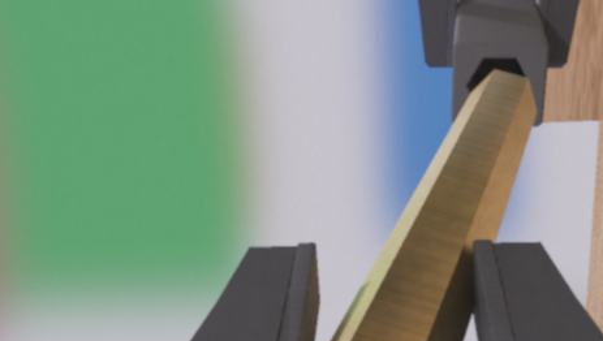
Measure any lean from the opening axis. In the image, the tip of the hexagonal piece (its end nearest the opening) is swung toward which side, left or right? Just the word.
right
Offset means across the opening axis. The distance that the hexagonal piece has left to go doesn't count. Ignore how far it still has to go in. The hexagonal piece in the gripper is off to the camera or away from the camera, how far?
To the camera, 3.0 mm.
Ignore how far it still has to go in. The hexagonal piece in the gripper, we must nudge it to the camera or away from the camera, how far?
Away from the camera, 3.0 mm.
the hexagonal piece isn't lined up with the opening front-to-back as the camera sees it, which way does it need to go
back, away from the camera
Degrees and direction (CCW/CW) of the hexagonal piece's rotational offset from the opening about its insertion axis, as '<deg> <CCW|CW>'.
12 CW
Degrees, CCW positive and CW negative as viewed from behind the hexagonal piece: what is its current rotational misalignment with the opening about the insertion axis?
-12°
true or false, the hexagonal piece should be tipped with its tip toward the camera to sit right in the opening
true
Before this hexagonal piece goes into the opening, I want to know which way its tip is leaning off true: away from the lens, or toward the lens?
Away from the lens
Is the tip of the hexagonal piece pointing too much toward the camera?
No
